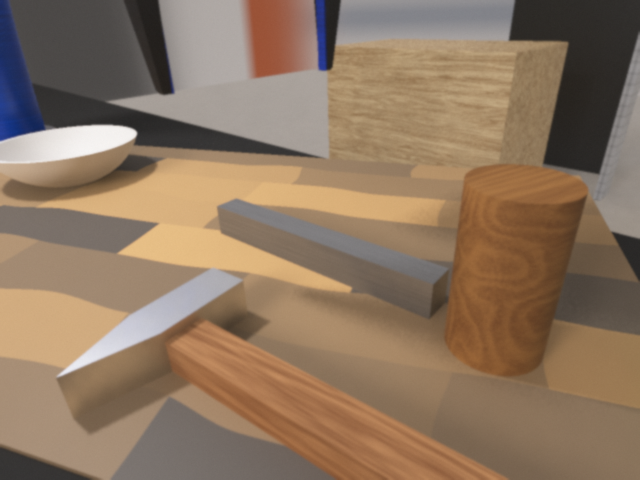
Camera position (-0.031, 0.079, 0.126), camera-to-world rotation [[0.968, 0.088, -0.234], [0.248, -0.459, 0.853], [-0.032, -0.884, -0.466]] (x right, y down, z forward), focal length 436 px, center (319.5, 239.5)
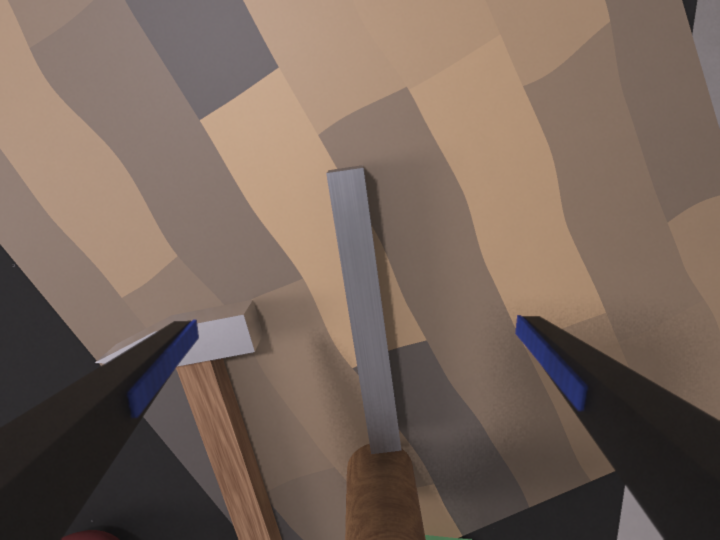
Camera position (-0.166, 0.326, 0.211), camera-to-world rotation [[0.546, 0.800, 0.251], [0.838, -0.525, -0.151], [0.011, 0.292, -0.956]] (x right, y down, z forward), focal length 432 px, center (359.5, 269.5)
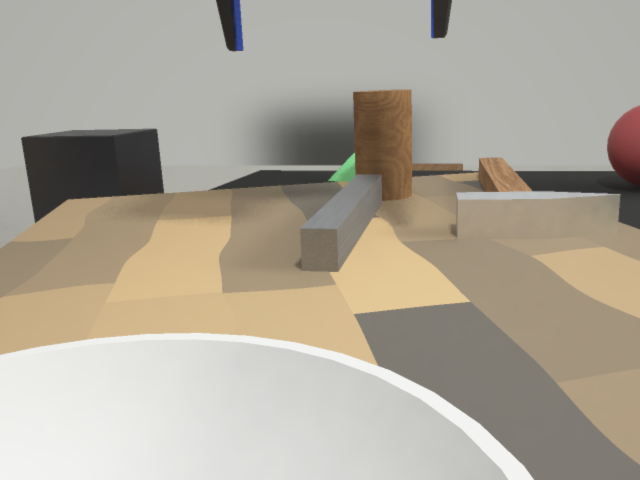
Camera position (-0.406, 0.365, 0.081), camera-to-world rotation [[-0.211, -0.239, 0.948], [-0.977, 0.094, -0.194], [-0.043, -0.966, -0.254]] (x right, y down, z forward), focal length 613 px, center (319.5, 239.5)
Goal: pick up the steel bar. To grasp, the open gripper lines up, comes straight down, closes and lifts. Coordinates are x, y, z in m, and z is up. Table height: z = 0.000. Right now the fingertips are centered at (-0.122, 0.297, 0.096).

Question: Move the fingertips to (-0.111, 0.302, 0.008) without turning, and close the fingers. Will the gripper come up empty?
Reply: No.
